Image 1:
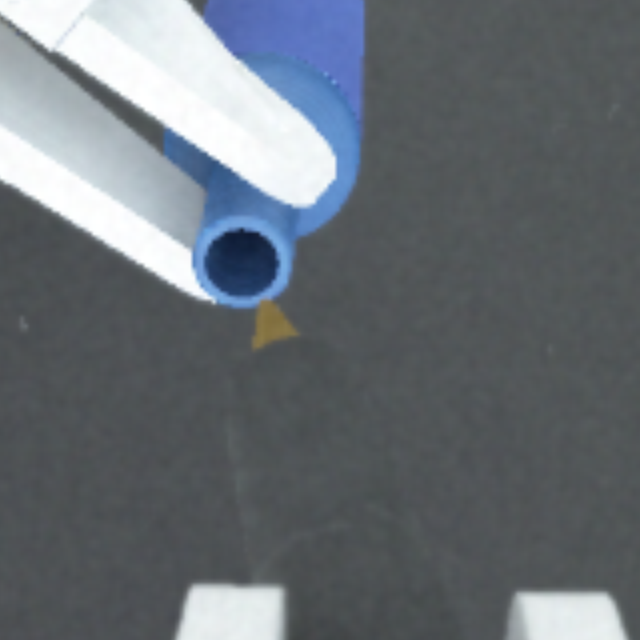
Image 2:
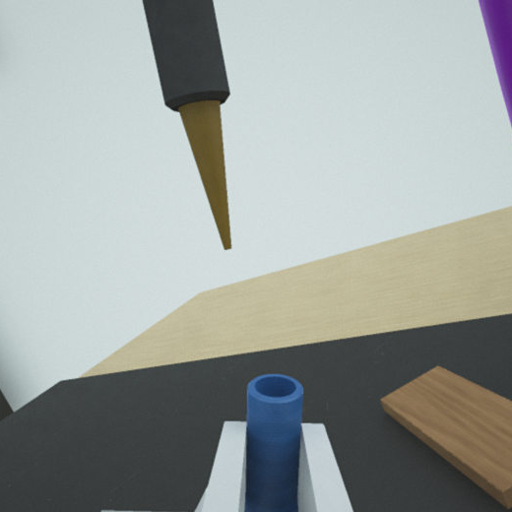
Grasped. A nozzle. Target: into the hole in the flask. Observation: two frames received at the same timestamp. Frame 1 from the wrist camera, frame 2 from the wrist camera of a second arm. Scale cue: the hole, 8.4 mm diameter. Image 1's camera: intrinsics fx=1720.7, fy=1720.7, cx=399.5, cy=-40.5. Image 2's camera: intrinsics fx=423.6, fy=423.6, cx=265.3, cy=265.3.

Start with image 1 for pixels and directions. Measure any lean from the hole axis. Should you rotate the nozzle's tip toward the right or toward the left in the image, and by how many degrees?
Toward the right, 7°
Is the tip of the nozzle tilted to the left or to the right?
The tip is tilted to the left.
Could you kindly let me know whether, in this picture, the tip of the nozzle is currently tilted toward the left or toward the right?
The tip is tilted toward the left.
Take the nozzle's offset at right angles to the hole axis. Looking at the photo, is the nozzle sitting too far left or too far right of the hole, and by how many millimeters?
Too far right, 3.1 mm
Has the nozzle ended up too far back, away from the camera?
No
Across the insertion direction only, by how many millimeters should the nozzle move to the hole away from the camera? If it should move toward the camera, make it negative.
+9.3 mm
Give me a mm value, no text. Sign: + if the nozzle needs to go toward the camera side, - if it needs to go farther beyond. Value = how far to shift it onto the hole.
-9.3
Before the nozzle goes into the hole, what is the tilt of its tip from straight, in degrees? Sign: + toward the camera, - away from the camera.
-10°
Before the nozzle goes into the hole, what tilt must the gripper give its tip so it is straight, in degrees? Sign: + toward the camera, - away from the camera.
+10°
